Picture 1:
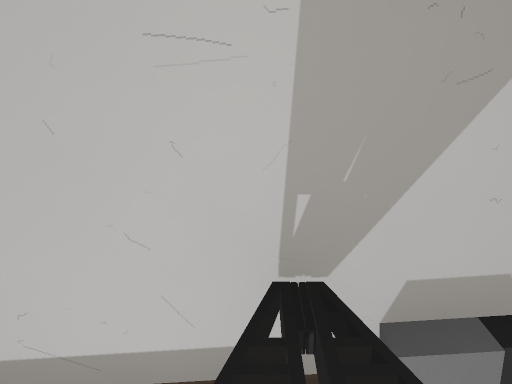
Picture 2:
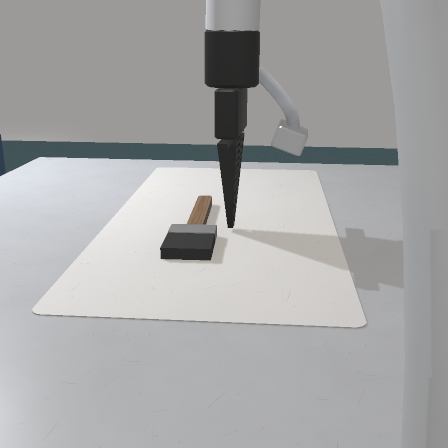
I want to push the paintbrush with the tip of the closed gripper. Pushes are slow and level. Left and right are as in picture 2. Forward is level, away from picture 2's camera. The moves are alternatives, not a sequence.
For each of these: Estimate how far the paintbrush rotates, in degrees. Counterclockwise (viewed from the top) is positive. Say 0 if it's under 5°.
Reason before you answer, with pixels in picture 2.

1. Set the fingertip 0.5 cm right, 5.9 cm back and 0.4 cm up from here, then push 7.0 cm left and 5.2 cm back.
Center of mass: (194, 229)
Path: (236, 241) to (163, 259)
Looking along the push, its line passes 6.2 cm left of the center of mass.
Pushing on the left turns it clockwise.
Answer: -16

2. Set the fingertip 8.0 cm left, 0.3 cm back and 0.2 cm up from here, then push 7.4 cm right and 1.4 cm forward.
Center of mass: (194, 229)
Path: (160, 225) to (226, 221)
Looking along the push, its line passes 1.9 cm left of the center of mass.
Pushing on the left turns it clockwise.
Answer: -28

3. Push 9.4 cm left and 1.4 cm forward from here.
Center of mass: (194, 229)
Path: (231, 226) to (149, 222)
Looking along the push, its line passes 2.1 cm right of the center of mass.
Pushing on the right turns it counterclockwise.
Answer: 42
